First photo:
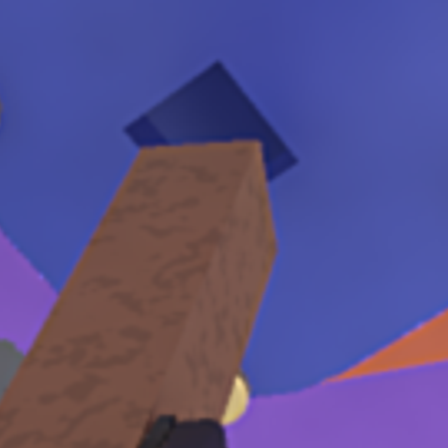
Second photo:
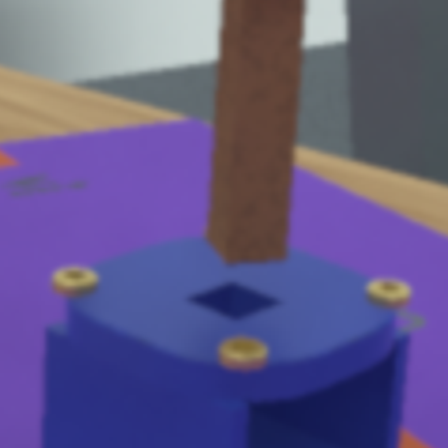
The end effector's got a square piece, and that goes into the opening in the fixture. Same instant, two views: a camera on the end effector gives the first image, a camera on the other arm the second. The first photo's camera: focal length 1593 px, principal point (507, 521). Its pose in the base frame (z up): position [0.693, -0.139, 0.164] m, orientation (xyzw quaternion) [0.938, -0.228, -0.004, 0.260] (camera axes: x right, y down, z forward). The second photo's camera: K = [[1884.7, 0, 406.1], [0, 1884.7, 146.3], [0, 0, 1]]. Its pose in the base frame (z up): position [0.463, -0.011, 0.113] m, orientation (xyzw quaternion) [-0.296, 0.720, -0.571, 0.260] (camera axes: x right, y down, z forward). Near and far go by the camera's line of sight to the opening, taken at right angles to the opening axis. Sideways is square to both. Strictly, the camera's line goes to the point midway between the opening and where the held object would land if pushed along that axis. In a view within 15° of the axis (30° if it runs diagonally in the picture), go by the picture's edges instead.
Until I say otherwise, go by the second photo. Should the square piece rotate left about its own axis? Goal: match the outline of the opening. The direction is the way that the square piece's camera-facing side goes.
no
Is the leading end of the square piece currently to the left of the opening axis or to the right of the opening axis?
right
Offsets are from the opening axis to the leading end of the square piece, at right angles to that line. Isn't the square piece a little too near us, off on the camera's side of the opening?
No
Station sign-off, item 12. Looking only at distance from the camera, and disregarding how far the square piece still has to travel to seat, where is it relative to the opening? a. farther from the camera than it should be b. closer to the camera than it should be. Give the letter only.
a
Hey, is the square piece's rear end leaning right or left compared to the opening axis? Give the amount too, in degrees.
0 degrees
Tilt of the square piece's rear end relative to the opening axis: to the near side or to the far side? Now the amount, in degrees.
0 degrees
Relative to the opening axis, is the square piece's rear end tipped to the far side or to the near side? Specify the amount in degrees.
0 degrees
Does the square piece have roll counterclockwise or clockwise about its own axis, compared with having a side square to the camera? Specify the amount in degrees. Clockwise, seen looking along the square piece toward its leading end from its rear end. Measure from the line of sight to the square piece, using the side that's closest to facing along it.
Unclear from this view: probably between 5 degrees counterclockwise and 33 degrees counterclockwise. I'd look again from closer, or from another side.
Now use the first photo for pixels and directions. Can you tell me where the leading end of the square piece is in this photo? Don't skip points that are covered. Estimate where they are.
(211, 197)
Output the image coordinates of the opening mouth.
(211, 145)
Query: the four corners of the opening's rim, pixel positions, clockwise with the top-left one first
(122, 129), (218, 59), (299, 161), (204, 226)
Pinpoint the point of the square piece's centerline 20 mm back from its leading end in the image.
(160, 316)
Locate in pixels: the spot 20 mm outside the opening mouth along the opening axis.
(162, 251)
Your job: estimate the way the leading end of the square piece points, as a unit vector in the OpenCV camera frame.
[0.02, -0.57, 0.82]
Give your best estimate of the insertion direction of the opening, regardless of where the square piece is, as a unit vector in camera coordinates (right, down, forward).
[0.02, -0.57, 0.82]
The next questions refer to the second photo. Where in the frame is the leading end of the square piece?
(246, 252)
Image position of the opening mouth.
(234, 300)
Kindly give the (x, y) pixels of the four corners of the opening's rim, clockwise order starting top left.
(183, 299), (232, 281), (284, 302), (236, 320)
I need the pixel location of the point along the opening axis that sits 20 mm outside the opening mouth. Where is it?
(242, 167)
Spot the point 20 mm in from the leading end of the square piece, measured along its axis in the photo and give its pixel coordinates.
(255, 118)
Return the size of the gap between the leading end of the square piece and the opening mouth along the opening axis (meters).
0.0069
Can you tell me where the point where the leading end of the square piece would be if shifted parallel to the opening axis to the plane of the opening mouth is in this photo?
(243, 297)
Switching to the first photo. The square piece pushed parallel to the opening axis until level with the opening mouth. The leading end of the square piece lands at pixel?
(226, 164)
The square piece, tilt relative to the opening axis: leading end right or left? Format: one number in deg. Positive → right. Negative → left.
0
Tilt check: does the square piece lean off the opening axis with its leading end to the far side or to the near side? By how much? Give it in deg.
0 degrees
